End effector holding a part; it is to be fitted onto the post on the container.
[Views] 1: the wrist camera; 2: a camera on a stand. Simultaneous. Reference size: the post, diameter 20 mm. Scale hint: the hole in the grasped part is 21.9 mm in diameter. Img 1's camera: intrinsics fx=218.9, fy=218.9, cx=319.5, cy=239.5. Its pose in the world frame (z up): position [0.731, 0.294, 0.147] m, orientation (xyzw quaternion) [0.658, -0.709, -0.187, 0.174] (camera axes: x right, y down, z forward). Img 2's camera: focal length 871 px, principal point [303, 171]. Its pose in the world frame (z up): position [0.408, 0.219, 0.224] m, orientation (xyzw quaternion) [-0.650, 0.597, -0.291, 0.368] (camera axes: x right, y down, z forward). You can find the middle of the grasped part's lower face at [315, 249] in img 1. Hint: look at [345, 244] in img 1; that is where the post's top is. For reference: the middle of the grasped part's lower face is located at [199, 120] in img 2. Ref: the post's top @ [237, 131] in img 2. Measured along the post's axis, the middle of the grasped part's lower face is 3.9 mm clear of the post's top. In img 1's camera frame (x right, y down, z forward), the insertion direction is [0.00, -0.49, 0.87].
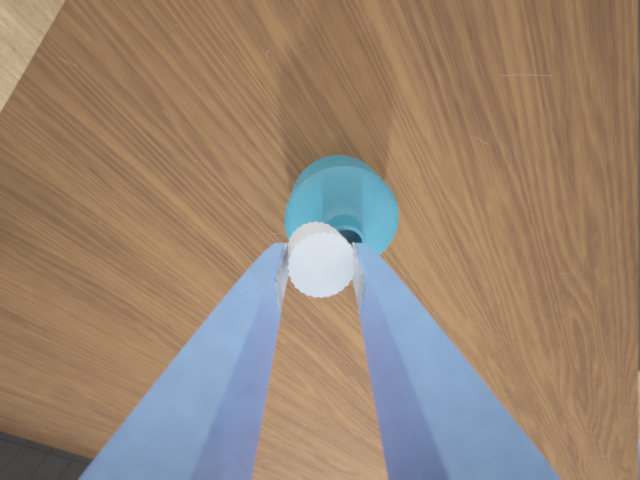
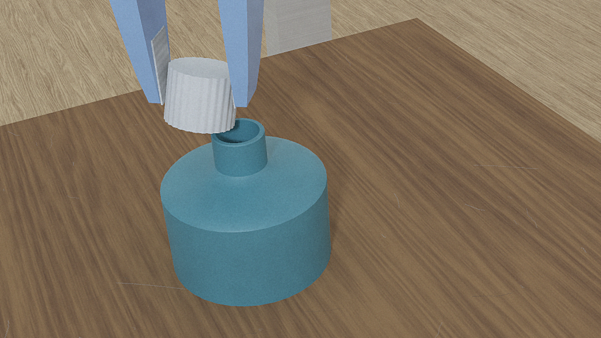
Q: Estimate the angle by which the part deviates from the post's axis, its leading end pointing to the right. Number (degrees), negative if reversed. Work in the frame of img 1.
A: -10.3
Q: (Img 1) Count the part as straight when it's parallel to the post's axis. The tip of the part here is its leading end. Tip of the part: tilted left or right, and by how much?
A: Left by 10.3°
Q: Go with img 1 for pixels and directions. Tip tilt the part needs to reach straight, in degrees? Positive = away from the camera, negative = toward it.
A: -13.0°
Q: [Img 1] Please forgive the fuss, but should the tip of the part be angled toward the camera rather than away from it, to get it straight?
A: Yes
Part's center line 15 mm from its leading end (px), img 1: [320, 261]
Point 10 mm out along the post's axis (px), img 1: [347, 256]
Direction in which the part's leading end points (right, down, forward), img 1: [-0.16, -0.27, 0.95]
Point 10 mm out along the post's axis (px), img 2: [234, 107]
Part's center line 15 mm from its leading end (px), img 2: [203, 82]
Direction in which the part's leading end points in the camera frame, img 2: [-0.14, 0.92, 0.38]
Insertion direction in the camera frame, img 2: [0.06, 0.83, 0.56]
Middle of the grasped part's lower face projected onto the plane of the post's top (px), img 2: [200, 129]
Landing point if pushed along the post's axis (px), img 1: [315, 245]
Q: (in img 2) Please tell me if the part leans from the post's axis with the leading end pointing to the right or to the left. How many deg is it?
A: Left, 13.2°
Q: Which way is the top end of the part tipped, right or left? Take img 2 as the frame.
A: It's tipped right.
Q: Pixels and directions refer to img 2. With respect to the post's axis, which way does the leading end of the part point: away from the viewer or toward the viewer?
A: Toward
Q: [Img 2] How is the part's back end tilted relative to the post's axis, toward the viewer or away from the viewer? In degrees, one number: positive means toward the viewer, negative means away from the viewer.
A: -10.1
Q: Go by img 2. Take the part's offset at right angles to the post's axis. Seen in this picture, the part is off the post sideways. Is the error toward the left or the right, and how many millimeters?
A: Toward the left, 13.4 mm
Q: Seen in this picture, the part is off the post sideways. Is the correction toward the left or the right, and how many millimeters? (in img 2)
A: Toward the right, 13.4 mm
